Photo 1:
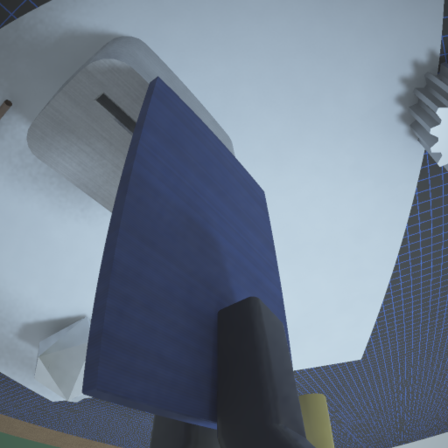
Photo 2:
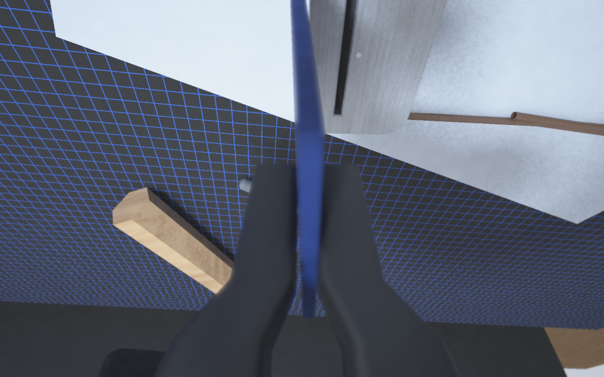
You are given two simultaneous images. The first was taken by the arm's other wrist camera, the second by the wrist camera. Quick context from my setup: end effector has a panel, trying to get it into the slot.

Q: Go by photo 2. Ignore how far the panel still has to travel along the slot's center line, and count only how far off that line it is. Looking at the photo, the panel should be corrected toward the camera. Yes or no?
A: No
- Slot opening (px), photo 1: [158, 151]
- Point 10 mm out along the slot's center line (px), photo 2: [347, 67]
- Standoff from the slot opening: 6 mm
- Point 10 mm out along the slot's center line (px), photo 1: [156, 167]

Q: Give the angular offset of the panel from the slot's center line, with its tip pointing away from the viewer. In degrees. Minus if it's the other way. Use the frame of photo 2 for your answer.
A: 0.6
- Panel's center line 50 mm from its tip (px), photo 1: [220, 261]
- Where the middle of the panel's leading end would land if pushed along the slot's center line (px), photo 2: [296, 39]

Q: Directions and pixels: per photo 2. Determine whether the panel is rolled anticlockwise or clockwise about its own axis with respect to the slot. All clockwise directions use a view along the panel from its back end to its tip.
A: Anticlockwise

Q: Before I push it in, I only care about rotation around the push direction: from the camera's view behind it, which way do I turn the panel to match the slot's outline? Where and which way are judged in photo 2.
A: Clockwise
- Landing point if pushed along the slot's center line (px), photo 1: [213, 132]
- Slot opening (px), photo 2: [345, 54]

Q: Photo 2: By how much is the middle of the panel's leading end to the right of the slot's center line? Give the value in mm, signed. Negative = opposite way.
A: -18

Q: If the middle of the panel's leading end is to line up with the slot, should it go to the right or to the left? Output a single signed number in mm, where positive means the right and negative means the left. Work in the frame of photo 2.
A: 18
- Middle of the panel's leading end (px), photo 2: [296, 46]
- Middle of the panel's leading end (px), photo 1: [214, 140]

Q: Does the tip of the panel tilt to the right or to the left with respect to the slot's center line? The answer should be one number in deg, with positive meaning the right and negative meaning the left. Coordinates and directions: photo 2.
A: -3.0

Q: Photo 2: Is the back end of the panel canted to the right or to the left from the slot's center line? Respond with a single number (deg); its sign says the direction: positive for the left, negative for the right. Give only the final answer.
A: -3.0

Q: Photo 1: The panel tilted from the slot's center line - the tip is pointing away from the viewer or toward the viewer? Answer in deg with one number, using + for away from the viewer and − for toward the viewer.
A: -2.6

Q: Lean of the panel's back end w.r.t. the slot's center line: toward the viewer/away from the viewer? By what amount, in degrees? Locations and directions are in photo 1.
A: Away, 2.6°
